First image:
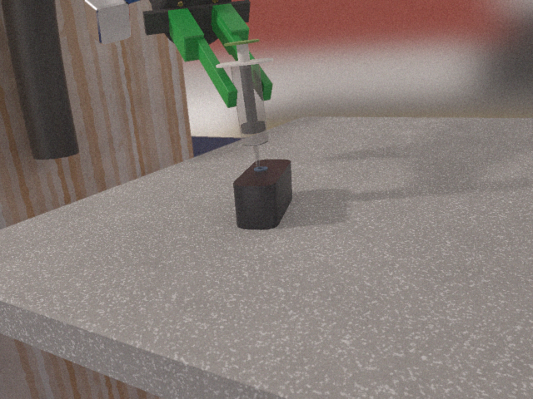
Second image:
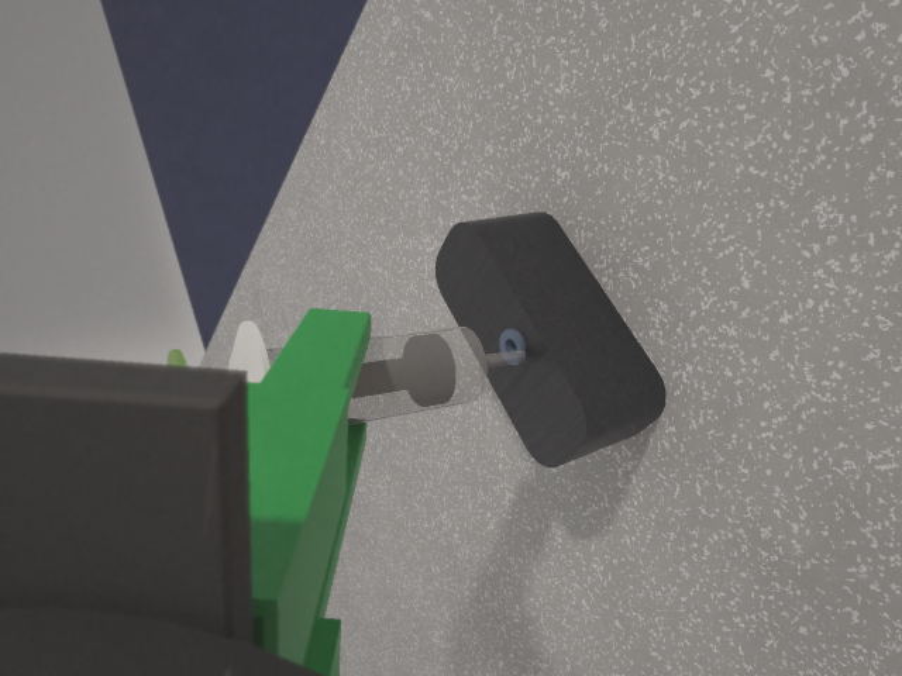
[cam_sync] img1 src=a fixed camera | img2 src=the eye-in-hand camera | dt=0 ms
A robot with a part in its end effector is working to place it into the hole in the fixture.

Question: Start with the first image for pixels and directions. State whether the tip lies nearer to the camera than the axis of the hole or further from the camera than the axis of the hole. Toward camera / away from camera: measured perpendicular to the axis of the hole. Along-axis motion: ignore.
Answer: further
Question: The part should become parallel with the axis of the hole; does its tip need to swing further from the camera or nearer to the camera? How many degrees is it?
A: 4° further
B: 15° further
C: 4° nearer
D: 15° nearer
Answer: C
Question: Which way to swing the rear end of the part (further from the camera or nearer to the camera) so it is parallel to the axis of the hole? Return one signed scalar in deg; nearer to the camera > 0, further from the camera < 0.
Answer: -4
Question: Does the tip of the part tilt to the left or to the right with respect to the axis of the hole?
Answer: right
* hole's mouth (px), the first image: [260, 168]
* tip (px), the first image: [258, 165]
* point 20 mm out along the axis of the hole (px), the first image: [259, 144]
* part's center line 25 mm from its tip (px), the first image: [254, 137]
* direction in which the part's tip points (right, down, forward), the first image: [0.12, 0.91, 0.39]
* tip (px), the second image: [522, 356]
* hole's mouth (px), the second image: [510, 347]
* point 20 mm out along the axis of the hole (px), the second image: [459, 361]
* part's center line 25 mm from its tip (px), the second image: [454, 366]
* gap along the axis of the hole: 0.0006 m
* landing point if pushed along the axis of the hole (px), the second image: [524, 355]
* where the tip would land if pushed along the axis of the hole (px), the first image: [258, 166]
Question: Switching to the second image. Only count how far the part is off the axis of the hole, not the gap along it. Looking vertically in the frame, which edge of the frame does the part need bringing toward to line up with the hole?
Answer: The top edge
